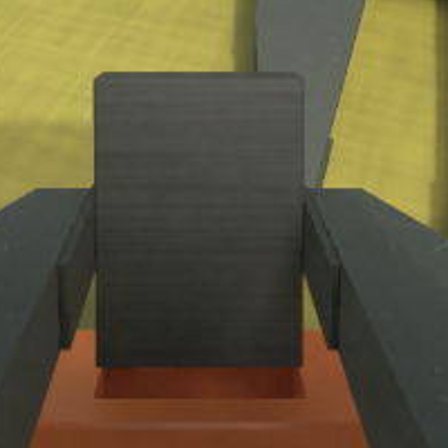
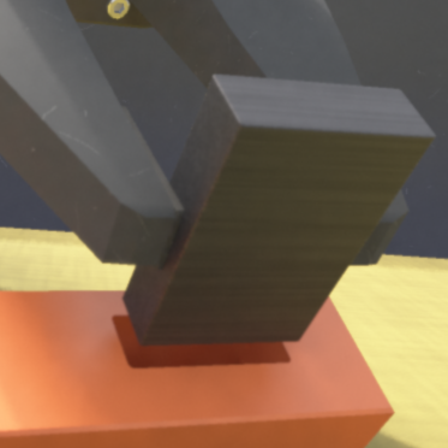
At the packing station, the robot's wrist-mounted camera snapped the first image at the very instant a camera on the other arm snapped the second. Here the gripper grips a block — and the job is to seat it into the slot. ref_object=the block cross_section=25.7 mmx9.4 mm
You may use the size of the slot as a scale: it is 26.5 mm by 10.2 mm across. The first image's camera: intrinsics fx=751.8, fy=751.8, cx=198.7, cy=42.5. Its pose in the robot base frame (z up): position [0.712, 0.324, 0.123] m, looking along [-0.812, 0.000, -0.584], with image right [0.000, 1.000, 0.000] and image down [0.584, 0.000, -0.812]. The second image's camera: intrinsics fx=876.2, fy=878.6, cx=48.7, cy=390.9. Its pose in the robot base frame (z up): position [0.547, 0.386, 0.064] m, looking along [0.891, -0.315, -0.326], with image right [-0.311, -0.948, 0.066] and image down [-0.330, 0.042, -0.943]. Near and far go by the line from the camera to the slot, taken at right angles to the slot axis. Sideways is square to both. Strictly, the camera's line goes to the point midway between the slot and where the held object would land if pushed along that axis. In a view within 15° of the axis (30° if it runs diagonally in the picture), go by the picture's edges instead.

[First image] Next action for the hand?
It's lined up and straight, so guide it straight in.

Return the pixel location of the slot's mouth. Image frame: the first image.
(200, 378)

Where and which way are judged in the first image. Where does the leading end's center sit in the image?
(199, 350)

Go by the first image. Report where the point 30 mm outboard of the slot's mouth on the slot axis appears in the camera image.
(200, 149)

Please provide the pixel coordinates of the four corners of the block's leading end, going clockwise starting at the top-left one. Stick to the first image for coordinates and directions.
(104, 334), (293, 334), (303, 368), (94, 368)

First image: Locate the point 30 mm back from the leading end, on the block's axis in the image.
(199, 120)

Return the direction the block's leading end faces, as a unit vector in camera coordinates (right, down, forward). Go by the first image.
[0.00, 1.00, 0.05]

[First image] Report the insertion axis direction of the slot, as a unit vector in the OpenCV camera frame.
[0.00, 1.00, 0.05]

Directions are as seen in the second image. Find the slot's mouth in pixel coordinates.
(202, 339)

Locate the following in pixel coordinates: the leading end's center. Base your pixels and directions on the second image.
(211, 319)

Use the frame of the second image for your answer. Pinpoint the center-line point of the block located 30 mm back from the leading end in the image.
(303, 147)

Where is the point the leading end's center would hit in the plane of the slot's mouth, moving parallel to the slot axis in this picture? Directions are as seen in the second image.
(202, 337)

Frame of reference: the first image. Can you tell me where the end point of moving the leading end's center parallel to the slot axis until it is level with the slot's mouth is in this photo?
(199, 379)
